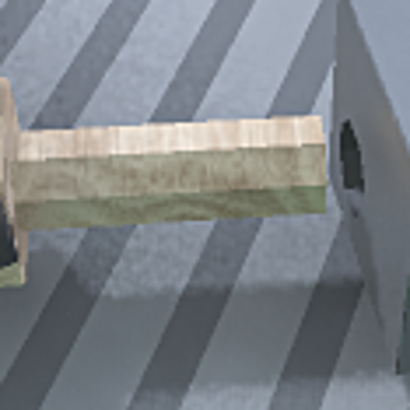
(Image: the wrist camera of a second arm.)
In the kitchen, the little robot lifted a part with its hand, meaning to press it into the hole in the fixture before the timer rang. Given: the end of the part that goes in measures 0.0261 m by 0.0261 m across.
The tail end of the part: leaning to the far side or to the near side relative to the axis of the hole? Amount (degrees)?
far side, 4.4°
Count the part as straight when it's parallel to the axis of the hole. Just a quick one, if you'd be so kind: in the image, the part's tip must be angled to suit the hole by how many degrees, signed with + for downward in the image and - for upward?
-5.1°
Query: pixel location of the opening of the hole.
(351, 169)
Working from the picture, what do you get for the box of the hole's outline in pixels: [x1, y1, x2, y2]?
[339, 120, 364, 216]
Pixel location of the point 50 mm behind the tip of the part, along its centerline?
(138, 175)
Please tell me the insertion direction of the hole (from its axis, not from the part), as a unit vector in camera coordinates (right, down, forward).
[0.98, -0.16, 0.11]
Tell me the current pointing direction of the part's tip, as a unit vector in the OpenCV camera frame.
[1.00, -0.06, 0.05]
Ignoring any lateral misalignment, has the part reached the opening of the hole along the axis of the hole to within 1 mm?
no
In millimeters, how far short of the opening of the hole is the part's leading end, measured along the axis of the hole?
8 mm
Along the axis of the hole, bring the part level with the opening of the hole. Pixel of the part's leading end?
(350, 160)
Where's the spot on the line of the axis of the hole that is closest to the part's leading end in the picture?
(321, 173)
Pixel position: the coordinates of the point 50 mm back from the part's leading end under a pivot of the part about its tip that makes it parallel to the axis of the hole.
(140, 191)
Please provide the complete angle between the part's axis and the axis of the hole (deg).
6.7°
